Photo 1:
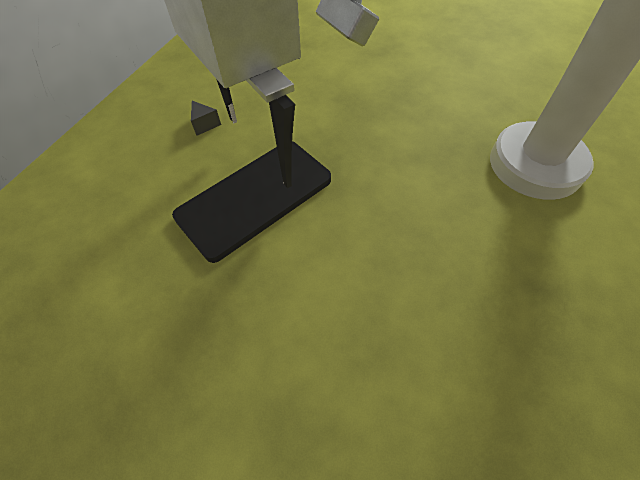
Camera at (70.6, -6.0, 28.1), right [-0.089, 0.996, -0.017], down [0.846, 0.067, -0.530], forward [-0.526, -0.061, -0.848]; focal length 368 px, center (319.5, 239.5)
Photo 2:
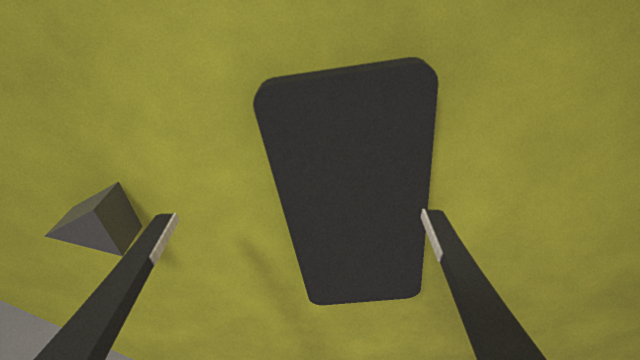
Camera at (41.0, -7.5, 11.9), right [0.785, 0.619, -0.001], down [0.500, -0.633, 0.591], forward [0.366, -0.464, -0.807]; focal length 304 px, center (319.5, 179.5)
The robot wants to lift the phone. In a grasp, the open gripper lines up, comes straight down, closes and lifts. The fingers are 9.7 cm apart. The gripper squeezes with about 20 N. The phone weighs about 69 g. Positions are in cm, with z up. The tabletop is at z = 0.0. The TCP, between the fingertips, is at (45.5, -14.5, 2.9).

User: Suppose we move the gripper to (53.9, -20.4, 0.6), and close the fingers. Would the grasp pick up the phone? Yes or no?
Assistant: No

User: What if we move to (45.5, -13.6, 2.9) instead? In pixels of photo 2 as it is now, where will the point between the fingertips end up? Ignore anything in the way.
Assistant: (314, 200)

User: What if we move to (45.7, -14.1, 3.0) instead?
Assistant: (309, 212)

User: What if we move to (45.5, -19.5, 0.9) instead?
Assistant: (245, 243)

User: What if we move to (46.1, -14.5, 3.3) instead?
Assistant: (311, 227)

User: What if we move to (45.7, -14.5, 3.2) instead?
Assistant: (302, 220)

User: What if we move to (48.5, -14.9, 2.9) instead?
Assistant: (349, 251)

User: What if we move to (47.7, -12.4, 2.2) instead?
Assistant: (373, 196)
